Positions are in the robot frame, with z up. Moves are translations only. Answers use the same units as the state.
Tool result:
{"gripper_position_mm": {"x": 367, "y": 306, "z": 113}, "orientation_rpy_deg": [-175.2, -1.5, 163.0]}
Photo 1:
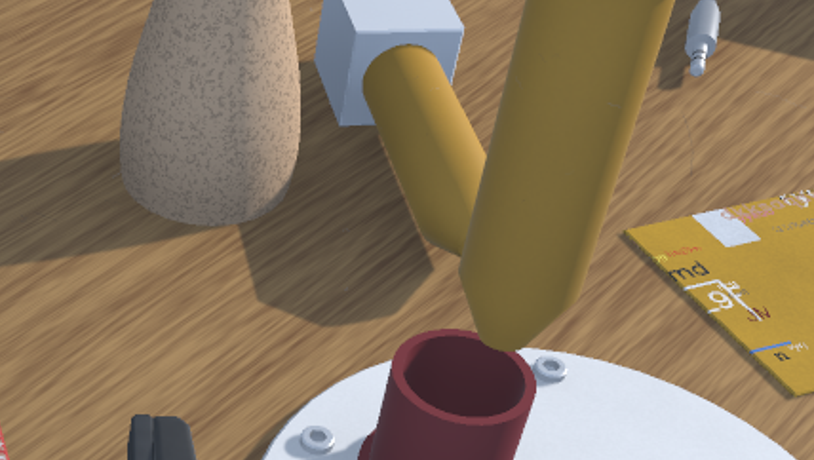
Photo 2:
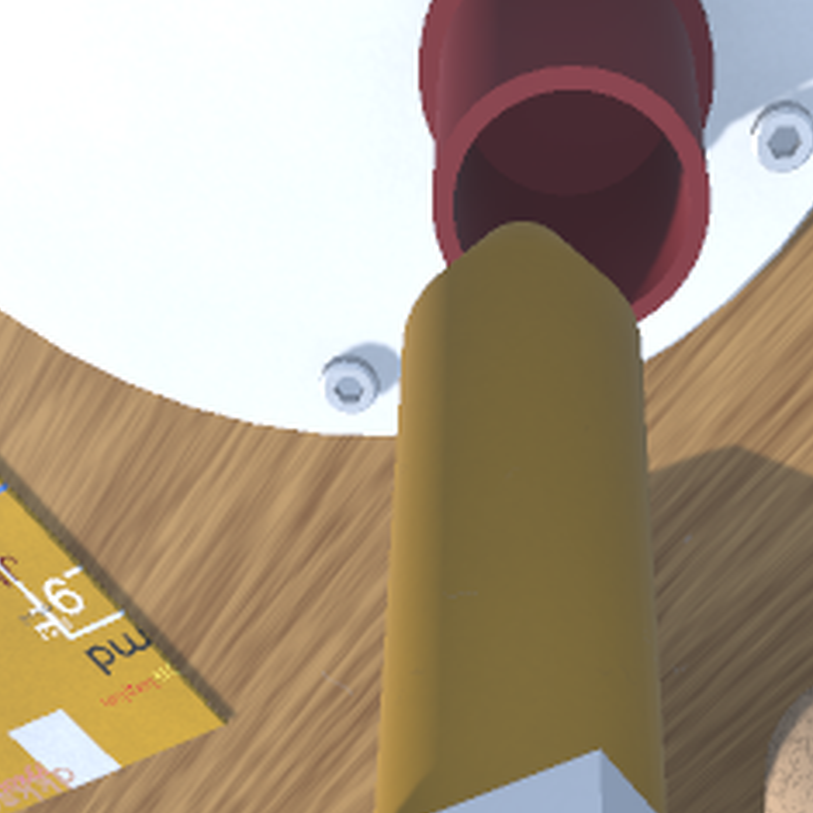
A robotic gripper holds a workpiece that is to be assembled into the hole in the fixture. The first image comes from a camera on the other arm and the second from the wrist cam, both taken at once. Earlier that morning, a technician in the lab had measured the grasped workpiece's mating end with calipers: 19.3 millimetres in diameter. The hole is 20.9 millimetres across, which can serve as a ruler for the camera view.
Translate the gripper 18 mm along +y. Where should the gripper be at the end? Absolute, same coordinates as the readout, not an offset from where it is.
{"x": 367, "y": 324, "z": 113}

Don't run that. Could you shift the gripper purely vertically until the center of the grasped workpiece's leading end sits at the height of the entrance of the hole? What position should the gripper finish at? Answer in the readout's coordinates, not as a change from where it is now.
{"x": 367, "y": 306, "z": 103}
